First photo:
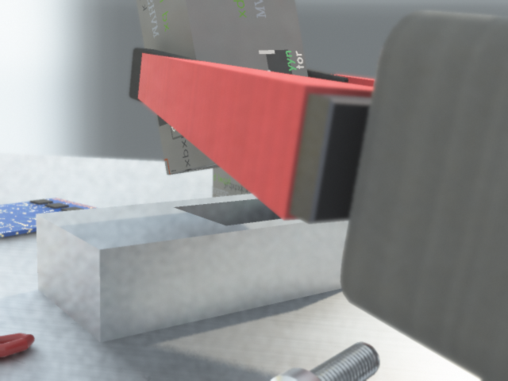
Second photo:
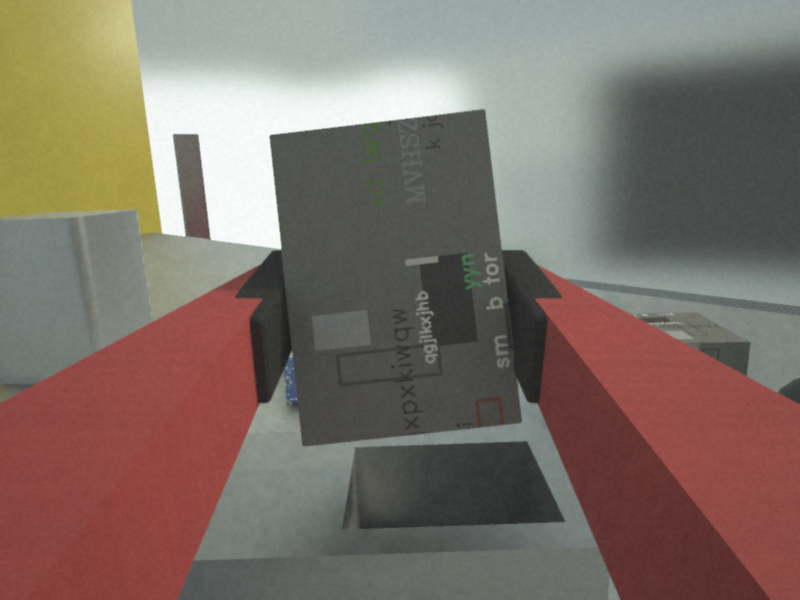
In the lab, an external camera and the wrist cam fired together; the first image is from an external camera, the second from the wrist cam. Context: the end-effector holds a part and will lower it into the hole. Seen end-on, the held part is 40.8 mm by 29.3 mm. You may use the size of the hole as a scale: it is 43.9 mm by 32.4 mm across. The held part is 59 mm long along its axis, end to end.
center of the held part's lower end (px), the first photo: (243, 162)
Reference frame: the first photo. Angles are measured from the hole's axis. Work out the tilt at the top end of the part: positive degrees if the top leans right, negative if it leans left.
-12°
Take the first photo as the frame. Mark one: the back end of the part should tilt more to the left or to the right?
right
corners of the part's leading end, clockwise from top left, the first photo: (166, 175), (214, 164), (320, 148), (266, 160)
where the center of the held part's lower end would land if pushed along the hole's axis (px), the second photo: (414, 490)
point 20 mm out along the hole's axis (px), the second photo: (444, 396)
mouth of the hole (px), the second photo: (446, 479)
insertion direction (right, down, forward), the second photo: [0.04, 0.98, 0.22]
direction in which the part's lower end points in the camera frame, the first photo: [0.17, 0.99, 0.01]
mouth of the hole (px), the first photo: (253, 209)
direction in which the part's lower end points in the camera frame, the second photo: [0.11, 0.99, -0.02]
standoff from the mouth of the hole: 17 mm
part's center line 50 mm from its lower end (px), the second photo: (385, 185)
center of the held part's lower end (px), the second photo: (411, 418)
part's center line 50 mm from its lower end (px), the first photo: (217, 8)
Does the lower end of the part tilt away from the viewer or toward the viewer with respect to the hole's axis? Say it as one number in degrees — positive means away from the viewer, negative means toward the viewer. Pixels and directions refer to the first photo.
-9
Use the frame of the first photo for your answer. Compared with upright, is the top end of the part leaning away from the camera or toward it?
away
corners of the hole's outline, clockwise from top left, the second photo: (355, 447), (527, 441), (565, 522), (341, 529)
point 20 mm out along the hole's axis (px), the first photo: (255, 150)
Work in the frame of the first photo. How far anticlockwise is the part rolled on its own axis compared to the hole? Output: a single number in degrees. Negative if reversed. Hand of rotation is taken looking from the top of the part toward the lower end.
0
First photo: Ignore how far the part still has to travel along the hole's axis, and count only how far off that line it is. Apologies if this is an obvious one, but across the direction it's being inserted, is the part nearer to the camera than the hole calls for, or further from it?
nearer
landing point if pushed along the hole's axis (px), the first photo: (242, 213)
